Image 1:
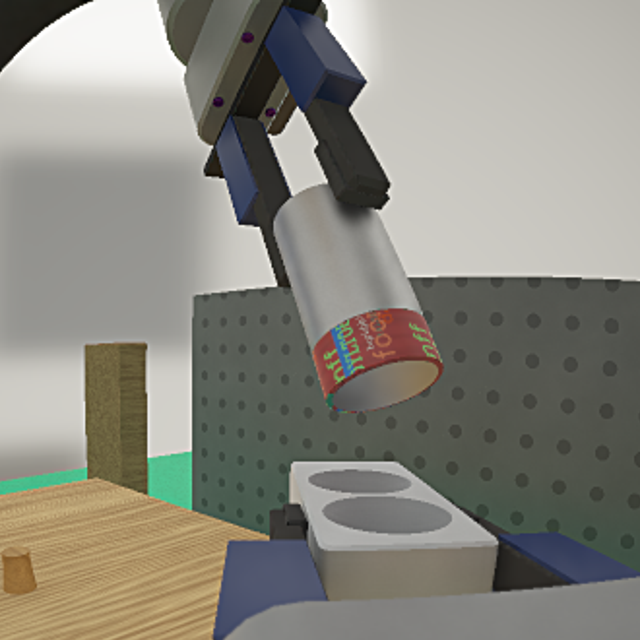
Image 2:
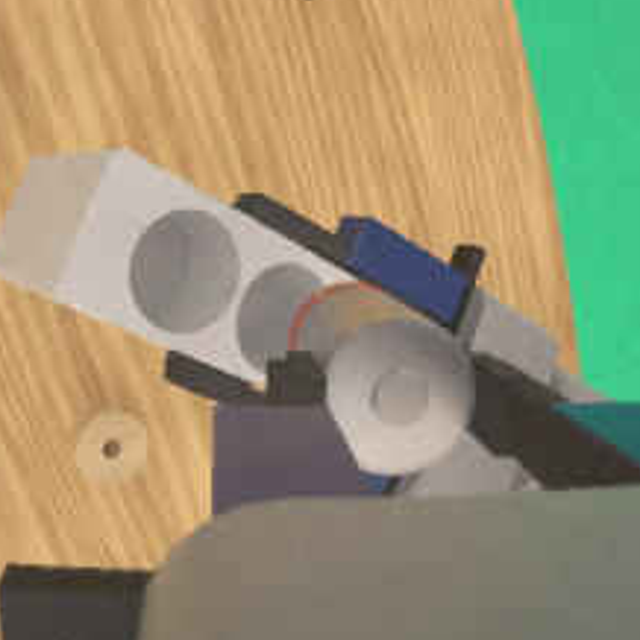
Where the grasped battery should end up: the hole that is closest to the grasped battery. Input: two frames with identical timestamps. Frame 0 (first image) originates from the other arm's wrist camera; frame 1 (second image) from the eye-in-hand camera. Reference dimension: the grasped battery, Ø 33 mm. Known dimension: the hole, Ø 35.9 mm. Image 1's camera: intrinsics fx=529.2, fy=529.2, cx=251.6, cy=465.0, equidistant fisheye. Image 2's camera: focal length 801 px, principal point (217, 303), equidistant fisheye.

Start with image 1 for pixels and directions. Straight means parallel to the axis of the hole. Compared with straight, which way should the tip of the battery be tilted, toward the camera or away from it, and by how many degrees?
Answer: Away from the camera, 24.7°
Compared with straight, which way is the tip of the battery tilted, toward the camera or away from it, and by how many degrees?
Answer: Toward the camera, 24.7°
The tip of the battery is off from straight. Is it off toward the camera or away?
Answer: toward
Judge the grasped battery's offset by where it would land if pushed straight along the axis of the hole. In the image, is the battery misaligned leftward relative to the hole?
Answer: Yes
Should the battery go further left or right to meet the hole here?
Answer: right
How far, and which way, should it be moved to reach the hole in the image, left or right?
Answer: 2.0 mm right
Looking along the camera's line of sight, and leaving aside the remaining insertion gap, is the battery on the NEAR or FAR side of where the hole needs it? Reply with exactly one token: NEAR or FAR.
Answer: FAR
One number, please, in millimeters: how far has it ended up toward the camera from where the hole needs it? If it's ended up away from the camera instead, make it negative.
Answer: -1.9 mm
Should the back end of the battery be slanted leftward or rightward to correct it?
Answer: It should be slanted rightward.
